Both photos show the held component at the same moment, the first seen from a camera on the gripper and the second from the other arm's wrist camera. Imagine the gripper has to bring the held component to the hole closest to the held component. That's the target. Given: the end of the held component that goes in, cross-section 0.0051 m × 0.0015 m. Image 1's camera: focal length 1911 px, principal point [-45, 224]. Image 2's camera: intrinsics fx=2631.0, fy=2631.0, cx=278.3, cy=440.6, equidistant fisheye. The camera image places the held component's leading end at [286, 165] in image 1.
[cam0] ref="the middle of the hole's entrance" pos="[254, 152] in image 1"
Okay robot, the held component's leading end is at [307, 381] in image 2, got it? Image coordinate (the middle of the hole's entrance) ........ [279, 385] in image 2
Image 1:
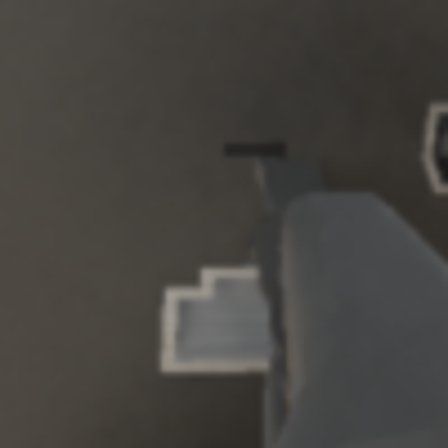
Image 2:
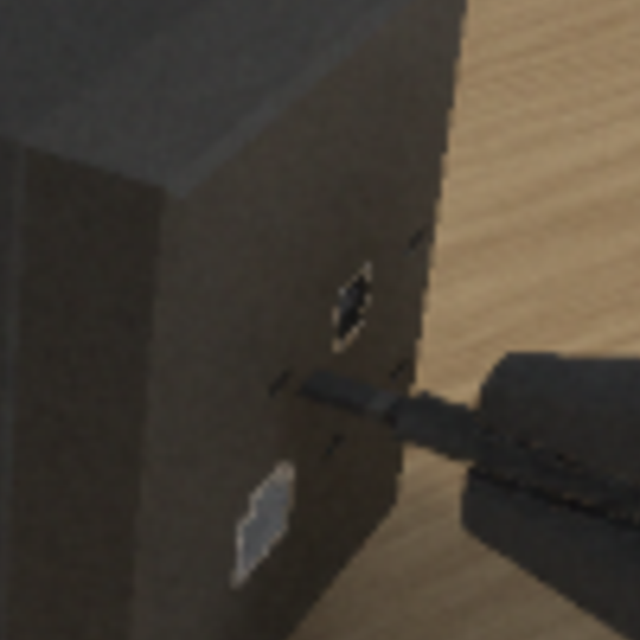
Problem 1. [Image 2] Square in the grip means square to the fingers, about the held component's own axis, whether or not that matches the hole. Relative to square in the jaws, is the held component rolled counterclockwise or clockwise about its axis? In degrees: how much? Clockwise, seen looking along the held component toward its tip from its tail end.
5° clockwise
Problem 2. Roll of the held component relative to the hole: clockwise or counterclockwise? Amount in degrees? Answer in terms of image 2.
6° clockwise
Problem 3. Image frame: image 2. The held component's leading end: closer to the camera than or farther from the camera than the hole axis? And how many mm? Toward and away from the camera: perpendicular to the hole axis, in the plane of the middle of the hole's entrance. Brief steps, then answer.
Image 2: tip at [307, 381], hole at [279, 385]
Image 1: tip at [286, 165], hole at [254, 152]
Let g be the gap along the axis, d the offset away from image 2's camera, and s the offset downward in image 2
s ≈ -1.4 mm
In image 2 it looks 2.9 mm out along the axis: 0.95 g + 0.32 d = 2.9
In image 1 it looks 2.4 mm across the axis (right is positive): 0.64 d - 0.77 s = 2.4
Solving: g = 2.4 mm, d = 2.1 mm
Answer: 2.1 mm farther
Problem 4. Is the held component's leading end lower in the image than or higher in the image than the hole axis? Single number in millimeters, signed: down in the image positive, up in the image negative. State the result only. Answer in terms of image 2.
-1.4
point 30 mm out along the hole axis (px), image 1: [306, 352]
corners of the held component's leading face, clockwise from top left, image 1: [258, 156], [316, 160], [313, 174], [255, 170]
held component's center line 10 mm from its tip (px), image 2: [389, 409]
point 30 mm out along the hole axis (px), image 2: [529, 469]
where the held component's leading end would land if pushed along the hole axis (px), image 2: [288, 375]
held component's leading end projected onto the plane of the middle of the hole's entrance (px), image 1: [282, 151]
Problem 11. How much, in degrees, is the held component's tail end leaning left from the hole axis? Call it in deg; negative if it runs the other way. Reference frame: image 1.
0
